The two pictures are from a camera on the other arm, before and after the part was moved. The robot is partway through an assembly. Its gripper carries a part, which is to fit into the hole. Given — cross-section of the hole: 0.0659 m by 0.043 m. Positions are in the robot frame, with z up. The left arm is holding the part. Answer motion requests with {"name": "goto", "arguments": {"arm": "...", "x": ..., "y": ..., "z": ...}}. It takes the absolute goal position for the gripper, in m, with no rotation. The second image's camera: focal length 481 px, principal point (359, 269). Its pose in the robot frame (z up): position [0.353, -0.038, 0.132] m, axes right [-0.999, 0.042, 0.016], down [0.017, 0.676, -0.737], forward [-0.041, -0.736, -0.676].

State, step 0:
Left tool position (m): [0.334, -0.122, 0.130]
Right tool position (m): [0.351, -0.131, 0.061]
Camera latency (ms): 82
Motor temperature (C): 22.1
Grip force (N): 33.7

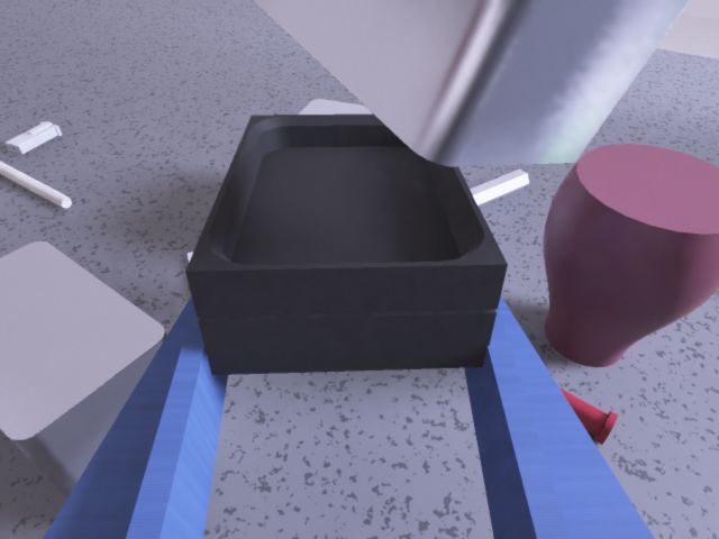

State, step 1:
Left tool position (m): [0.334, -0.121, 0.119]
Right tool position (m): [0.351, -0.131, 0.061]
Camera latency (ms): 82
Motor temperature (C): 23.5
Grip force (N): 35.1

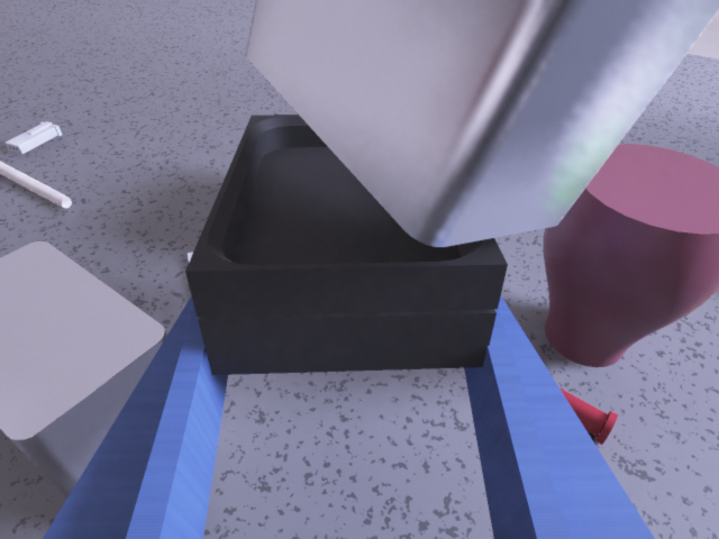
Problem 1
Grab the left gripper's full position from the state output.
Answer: [0.334, -0.121, 0.119]
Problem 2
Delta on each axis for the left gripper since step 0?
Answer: [0.000, 0.001, -0.011]
